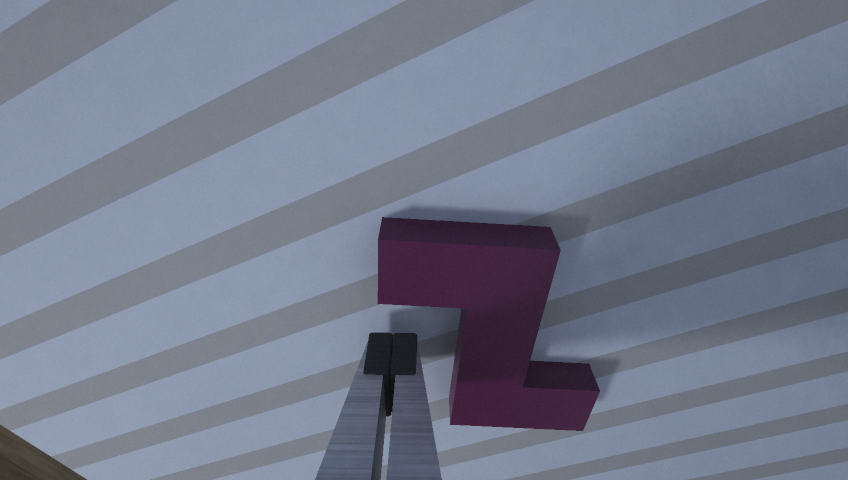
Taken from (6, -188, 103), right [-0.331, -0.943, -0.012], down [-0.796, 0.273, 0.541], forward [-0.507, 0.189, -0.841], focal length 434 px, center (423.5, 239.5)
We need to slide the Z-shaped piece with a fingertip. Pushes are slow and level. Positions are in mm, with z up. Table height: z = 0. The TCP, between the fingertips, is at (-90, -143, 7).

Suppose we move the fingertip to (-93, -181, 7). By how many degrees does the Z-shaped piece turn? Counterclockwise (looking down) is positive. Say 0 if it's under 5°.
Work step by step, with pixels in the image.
The push goes from (394, 354) to (513, 332).
In the image, it goes mostly right.
The center of mass is at (494, 336).
The push's line passes through the center of mass.
Pushing right, through the center of mass, slides it with almost no turn.
Answer: 0
